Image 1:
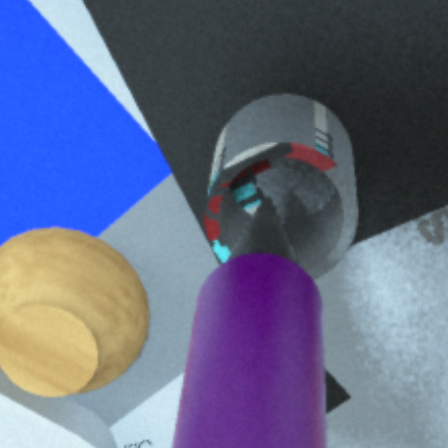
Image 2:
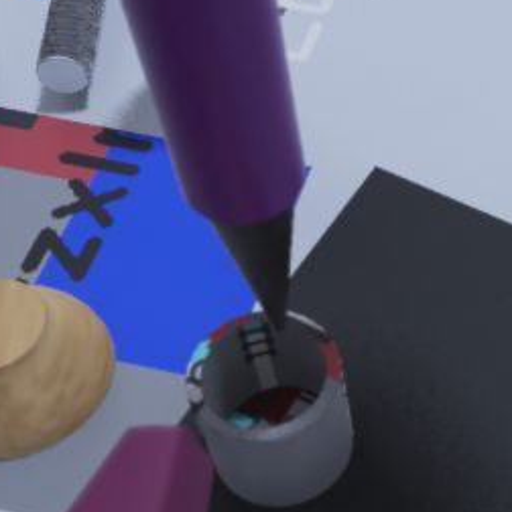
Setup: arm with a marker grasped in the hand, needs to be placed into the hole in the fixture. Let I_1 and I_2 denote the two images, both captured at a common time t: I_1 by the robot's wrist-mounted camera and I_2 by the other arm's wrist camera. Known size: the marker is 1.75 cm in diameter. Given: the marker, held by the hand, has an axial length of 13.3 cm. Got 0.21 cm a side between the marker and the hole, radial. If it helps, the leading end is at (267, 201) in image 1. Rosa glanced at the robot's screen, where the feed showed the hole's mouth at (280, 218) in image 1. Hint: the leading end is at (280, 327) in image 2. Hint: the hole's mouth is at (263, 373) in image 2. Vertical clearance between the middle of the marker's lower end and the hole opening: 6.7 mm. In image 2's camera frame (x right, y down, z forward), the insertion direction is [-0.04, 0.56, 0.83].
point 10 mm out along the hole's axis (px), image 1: (279, 242)
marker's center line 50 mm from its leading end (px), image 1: (256, 347)
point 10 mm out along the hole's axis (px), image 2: (255, 342)
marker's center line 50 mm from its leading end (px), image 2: (231, 127)
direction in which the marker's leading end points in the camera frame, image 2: [-0.04, 0.56, 0.83]
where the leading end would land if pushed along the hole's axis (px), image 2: (285, 347)
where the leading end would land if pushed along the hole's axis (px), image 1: (268, 187)
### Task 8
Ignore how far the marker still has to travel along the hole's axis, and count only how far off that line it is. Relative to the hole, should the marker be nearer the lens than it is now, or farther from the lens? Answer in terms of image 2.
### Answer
Nearer
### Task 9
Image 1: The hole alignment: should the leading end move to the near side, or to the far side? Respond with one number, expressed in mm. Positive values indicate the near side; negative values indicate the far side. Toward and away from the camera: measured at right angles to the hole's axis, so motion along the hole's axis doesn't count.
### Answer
-5.6
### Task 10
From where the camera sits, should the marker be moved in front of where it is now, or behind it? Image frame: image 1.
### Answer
behind
